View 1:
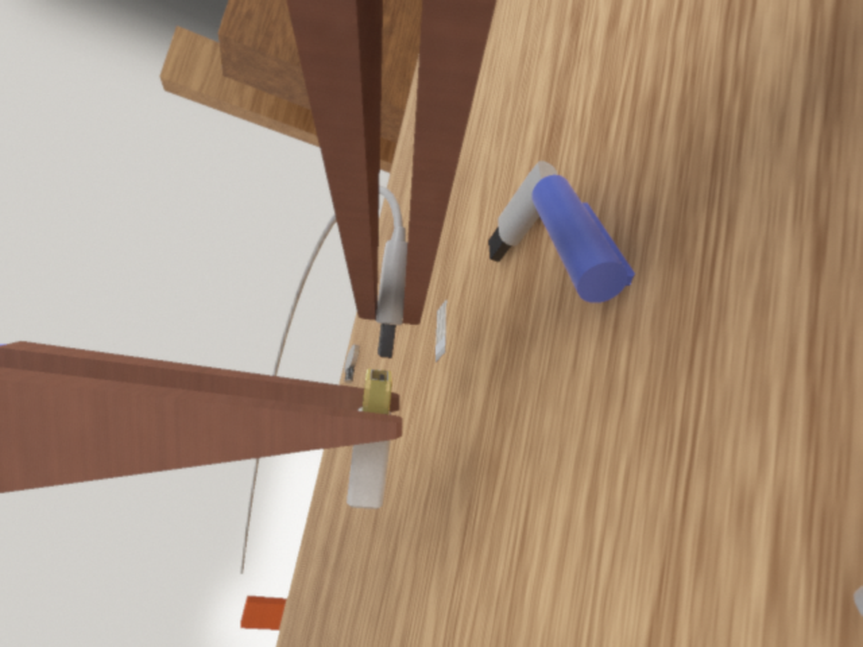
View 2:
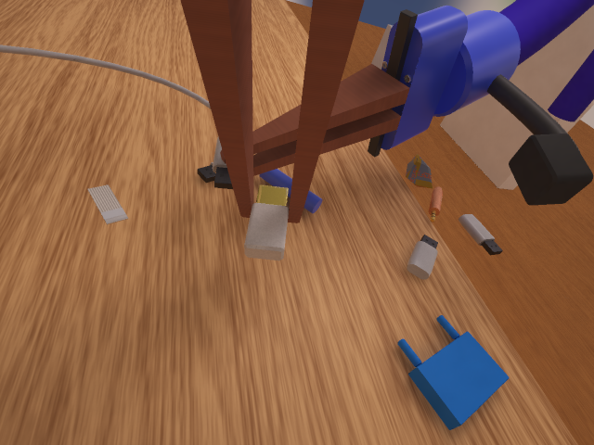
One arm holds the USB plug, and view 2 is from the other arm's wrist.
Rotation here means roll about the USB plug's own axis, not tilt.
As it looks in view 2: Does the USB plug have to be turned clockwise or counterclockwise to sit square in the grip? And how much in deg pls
counterclockwise, 9.3°

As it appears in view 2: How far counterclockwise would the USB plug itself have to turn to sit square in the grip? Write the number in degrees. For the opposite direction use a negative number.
9.3
